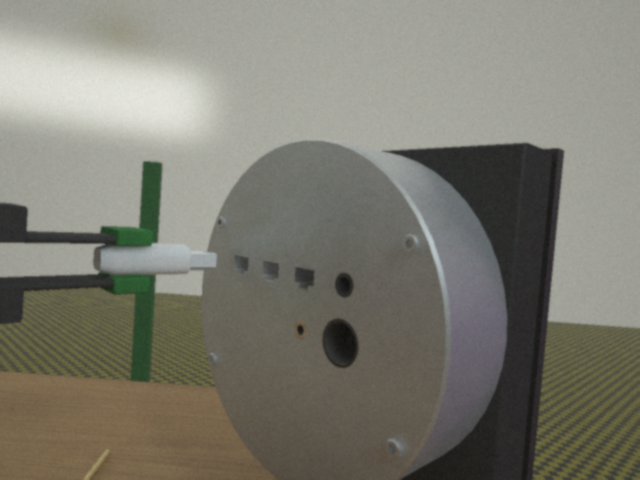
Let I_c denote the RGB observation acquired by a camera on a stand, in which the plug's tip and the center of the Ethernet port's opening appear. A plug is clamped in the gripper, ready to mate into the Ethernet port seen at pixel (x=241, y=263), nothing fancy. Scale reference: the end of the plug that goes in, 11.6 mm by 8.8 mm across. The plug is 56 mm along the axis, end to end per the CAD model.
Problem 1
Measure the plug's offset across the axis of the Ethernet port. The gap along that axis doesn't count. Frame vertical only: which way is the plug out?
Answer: Toward the top
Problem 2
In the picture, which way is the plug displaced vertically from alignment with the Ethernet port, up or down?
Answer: Up
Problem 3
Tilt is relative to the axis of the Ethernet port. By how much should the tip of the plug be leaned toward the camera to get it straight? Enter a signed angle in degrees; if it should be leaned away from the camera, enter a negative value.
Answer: -5°
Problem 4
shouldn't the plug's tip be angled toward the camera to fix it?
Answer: no
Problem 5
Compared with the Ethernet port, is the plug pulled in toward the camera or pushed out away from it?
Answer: Pushed out
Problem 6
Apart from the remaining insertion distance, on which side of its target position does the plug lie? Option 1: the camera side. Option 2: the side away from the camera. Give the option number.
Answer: 2
